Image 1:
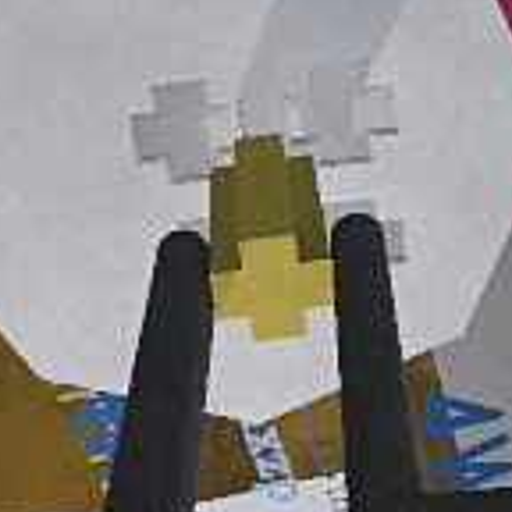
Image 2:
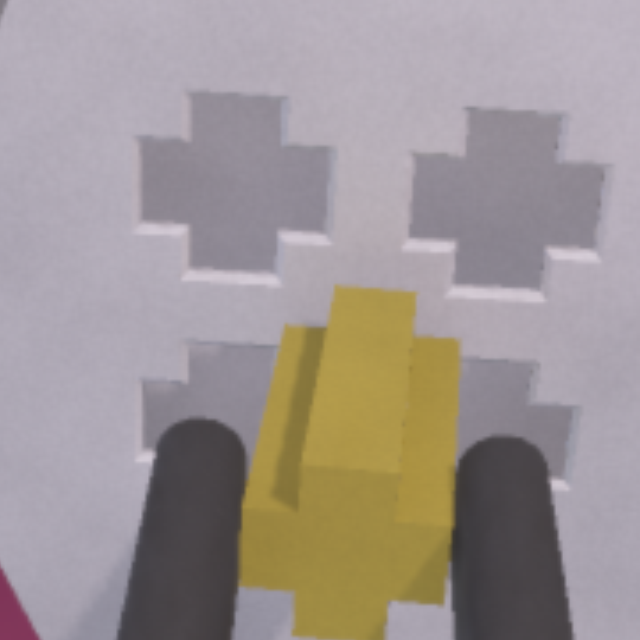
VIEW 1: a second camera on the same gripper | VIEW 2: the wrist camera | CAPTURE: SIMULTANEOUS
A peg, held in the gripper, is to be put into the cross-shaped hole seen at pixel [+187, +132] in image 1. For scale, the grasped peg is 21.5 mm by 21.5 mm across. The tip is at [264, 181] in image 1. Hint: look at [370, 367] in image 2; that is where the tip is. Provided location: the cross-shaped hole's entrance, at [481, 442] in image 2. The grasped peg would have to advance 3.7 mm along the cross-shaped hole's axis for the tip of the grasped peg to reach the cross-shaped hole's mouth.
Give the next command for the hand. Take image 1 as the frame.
Tilt the peg's back end 2° left, pivoting on its tip. Move the peg 17 mm left and 8 mm towards the camera. Then guide it straight in.
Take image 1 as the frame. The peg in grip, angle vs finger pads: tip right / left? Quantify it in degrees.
3° left
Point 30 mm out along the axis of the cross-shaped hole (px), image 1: [177, 201]
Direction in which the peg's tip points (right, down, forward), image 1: [-0.03, -0.51, 0.86]
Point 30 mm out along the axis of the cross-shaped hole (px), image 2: [487, 576]
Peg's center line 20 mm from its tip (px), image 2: [358, 450]
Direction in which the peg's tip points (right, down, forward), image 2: [0.09, -0.52, 0.85]
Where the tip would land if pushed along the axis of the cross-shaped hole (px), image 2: [371, 353]
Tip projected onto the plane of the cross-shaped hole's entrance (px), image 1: [264, 173]
